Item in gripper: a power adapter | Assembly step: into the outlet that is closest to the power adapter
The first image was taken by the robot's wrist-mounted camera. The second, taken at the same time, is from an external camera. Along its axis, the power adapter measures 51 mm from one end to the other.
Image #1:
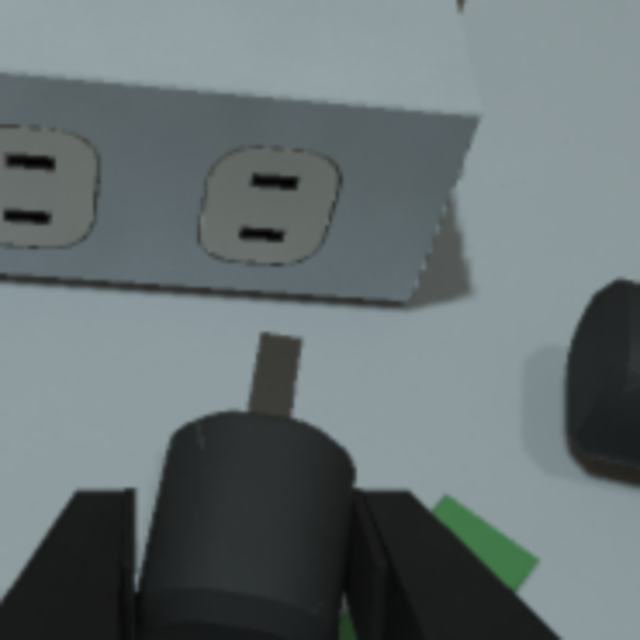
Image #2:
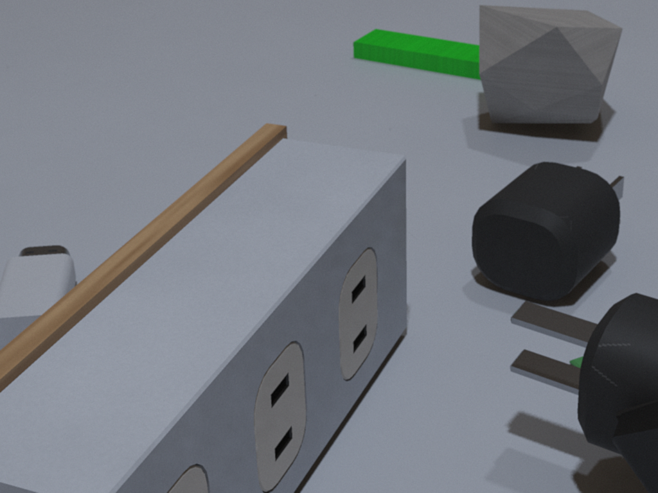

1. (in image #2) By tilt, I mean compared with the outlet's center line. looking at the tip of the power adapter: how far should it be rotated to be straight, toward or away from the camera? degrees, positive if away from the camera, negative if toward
-8°
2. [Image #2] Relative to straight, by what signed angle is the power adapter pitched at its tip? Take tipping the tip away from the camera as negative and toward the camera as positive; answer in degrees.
-8°
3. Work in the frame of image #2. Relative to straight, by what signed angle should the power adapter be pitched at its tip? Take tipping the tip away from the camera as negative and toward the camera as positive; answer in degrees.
+8°
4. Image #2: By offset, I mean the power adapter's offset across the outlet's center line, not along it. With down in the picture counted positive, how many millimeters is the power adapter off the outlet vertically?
-1.8 mm
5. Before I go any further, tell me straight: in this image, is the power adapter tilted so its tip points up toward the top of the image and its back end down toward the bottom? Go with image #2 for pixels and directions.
Yes
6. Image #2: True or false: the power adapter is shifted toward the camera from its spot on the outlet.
True
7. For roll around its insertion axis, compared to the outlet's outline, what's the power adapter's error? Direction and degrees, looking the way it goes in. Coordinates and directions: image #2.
Counterclockwise 6°
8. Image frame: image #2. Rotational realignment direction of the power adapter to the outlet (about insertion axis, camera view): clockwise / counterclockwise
clockwise
